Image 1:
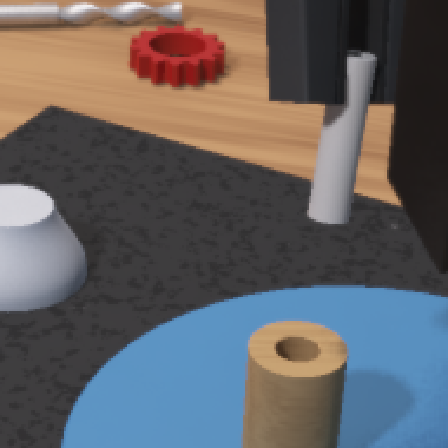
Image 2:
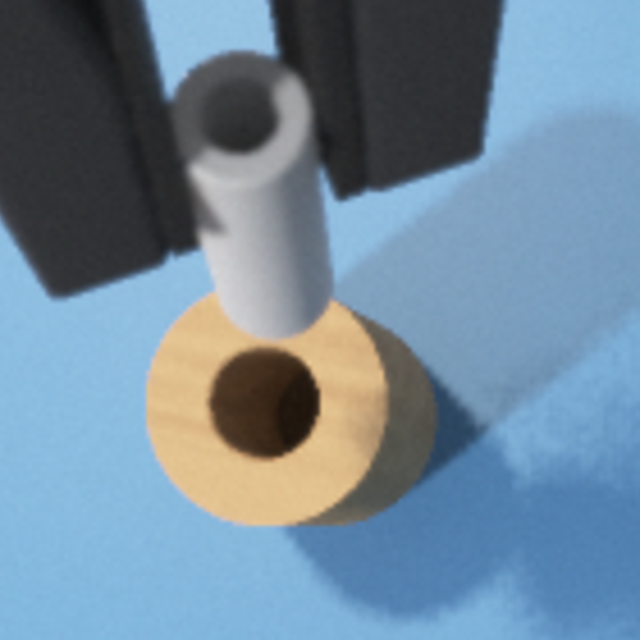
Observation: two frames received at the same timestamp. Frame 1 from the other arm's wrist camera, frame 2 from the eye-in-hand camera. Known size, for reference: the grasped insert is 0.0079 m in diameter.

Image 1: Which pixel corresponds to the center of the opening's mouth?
(298, 348)
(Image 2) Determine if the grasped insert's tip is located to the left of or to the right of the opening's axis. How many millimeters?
6.1 mm right
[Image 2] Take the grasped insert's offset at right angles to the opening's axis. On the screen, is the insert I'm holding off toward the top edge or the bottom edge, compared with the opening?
top
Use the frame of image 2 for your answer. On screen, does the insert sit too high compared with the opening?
Yes
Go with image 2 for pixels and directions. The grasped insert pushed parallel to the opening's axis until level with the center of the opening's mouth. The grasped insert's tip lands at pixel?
(341, 316)
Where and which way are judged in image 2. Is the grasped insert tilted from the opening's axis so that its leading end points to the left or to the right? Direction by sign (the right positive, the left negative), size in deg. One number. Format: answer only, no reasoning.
-8
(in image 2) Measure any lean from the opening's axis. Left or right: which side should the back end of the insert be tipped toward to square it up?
Left
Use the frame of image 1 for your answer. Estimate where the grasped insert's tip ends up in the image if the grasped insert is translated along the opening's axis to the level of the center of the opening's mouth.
(317, 326)
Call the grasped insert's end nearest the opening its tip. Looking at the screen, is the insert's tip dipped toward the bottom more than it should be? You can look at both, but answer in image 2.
Yes
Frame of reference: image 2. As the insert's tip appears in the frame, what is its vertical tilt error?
Tip tilted down
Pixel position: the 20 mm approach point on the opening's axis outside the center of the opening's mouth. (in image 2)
(203, 387)
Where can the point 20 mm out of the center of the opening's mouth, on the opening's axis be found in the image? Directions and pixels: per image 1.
(305, 260)
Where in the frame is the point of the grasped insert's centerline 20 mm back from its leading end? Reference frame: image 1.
(345, 114)
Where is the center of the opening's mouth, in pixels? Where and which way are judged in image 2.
(264, 402)
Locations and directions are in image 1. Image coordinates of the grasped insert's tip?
(328, 217)
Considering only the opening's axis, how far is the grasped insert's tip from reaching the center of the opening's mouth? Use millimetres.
24.9 mm
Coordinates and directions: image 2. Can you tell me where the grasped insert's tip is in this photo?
(275, 283)
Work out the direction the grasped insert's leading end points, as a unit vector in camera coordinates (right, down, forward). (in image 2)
[-0.05, 0.32, 0.95]
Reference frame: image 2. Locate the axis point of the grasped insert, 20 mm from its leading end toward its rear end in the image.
(254, 185)
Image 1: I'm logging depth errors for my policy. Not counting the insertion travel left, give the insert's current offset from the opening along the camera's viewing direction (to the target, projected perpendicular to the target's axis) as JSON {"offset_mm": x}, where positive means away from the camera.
{"offset_mm": 8.4}
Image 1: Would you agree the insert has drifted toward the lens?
No
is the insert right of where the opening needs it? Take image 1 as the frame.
yes
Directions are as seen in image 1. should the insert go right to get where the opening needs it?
no
